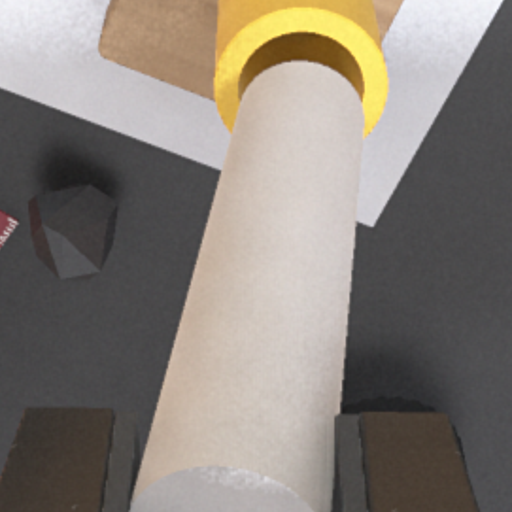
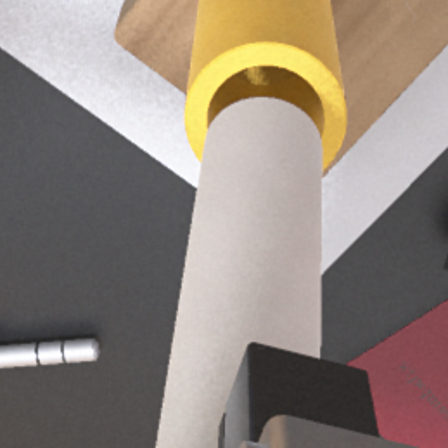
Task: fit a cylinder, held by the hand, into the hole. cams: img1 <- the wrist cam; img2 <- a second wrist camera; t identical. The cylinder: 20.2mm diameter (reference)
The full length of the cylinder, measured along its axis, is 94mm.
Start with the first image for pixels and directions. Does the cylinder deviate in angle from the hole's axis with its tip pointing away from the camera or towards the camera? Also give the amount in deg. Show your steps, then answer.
If it were straight, the cylinder would be seen about 28° from end-on
It's seen about 27° from end-on
Its back end leans 28 - 27 = 1° towards the camera, so its tip points away from the camera
=> Away, 1°

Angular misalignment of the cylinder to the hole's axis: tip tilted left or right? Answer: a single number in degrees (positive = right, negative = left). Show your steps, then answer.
Tip at [301, 119]
50 mm back along its center line: [269, 295]
If it were straight, that would be at [313, 302]
The difference has a component of 43.2 px left
At about 7.86 px/mm, that's 43.2 / 7.86 = 5.5 mm
Its back end leans asin(5.5 / 50) = 6° that way, so its tip points right
=> +6

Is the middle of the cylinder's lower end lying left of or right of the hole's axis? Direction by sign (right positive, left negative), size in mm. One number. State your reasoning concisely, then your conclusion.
Tip at [301, 119], hole at [301, 89]
Gap along the axis ≈ 11.3 mm
Pushed straight in, it lands at [299, 88]
Its miss has a component of 1.8 px left
Scale that way ≈ 6.0 px/mm
Offset = 1.8 / 6.0 = 0.3 mm
=> -0.3

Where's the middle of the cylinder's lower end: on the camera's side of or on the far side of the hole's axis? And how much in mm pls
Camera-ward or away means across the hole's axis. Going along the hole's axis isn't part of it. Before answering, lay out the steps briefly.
The first image: tip at [301, 119], hole at [301, 89]
The second image: tip at [263, 149], hole at [265, 121]
Let g be the gap along the axis, d the offset away from the first image's camera, and s the offset to the right in the first image
s ≈ -0.3 mm
In the first image it looks 4.7 mm out along the axis: 0.45 g + 0.9 d = 4.7
In the second image it looks -0.4 mm across the axis (right is positive): 0.98 d + 0.2 s = -0.4
Solving: g = 11.1 mm, d = -0.3 mm
=> Camera's side, 0.3 mm

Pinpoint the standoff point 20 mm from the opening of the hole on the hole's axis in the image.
[305, 147]

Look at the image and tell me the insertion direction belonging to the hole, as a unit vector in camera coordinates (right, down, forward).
[0.01, -0.53, 0.85]

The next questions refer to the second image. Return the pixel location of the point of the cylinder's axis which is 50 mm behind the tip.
[247, 340]

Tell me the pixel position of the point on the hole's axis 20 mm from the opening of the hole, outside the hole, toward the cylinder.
[266, 171]

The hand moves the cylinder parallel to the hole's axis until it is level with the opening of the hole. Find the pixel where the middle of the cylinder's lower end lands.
[263, 122]
